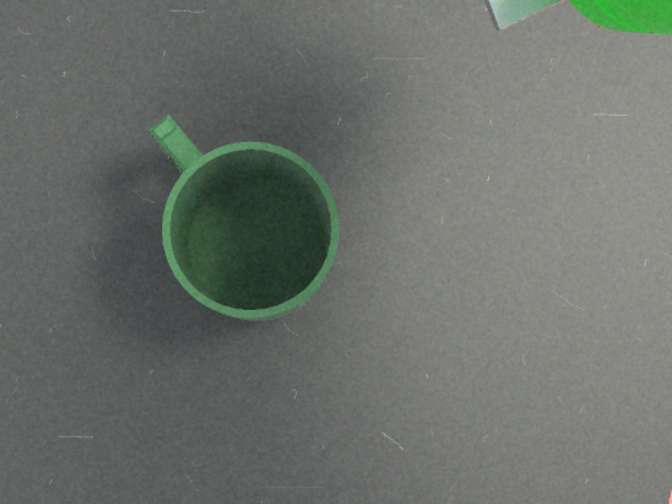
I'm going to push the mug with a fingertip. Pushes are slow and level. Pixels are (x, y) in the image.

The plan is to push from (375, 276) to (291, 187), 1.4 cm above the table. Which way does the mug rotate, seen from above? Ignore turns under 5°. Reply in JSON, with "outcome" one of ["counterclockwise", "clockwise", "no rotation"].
{"outcome": "counterclockwise"}
